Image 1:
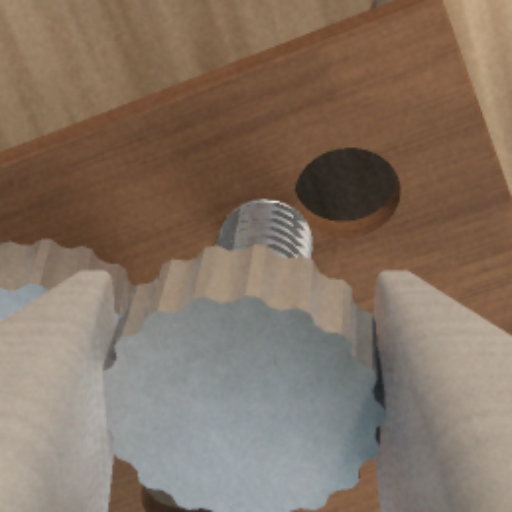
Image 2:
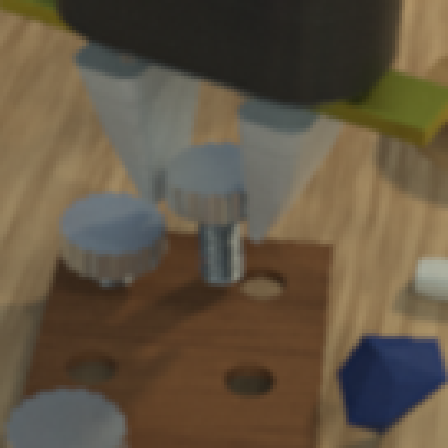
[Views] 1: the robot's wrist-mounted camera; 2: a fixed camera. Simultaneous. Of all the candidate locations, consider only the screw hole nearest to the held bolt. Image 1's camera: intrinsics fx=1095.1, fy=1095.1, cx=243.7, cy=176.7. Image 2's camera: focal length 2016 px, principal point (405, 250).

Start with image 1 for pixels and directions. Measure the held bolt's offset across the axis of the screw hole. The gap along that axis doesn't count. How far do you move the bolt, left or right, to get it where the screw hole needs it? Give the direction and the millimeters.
10.7 mm right
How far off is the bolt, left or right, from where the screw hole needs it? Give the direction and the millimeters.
10.7 mm left
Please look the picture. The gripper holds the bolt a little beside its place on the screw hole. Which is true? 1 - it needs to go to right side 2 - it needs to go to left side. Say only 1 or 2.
1
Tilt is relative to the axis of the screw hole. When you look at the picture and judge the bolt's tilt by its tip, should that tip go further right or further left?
The tip should go further left.
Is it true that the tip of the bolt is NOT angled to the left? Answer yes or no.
yes
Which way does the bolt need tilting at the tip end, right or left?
Left
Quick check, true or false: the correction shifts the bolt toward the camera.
True
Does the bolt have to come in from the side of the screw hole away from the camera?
Yes
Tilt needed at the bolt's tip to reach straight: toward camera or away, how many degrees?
Toward, 3.0°
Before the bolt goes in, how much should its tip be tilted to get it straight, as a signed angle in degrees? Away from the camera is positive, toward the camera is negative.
-3.0°
